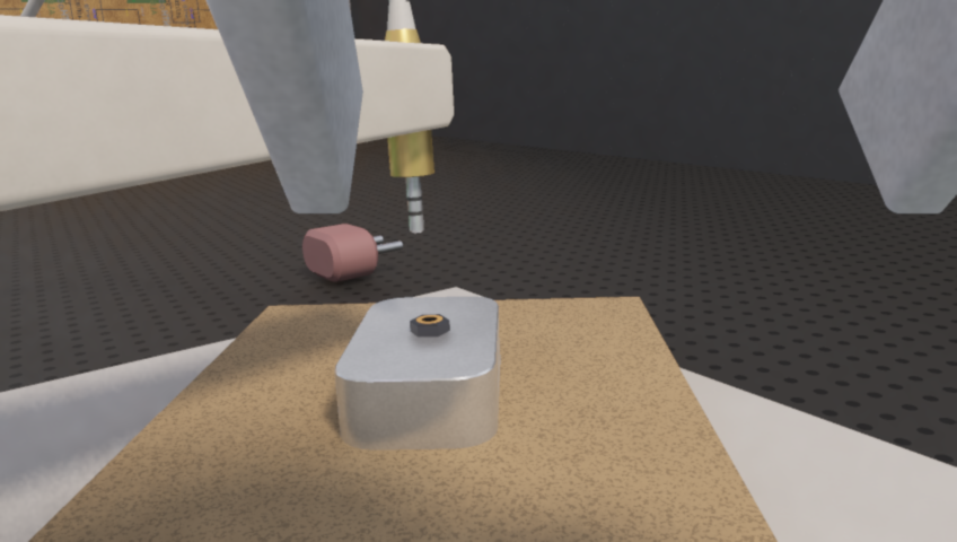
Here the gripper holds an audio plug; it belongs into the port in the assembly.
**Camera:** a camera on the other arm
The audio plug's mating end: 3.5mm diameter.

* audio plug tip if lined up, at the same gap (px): (424, 230)
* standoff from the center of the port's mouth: 22.9 mm
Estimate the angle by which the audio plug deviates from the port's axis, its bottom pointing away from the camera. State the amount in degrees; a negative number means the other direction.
-1.5
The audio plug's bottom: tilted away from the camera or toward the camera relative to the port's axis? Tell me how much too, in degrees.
toward, 1.5 degrees
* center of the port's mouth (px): (429, 319)
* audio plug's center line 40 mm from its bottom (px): (403, 61)
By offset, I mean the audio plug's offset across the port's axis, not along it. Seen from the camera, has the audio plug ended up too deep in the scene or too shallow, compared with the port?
Too shallow
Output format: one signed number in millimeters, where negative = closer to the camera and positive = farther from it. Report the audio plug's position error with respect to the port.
-1.5
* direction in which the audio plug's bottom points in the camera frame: [0.06, 0.97, 0.23]
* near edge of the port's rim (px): (429, 321)
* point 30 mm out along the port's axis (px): (422, 201)
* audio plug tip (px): (417, 231)
